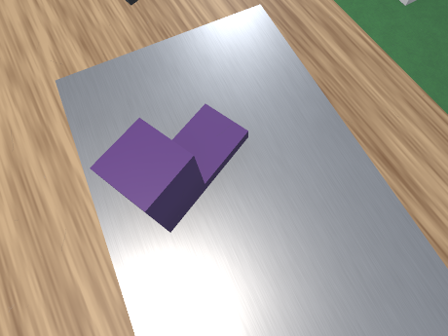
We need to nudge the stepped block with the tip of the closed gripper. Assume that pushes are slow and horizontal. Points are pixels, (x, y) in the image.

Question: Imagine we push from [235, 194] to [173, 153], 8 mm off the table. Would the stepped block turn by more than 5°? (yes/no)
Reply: yes
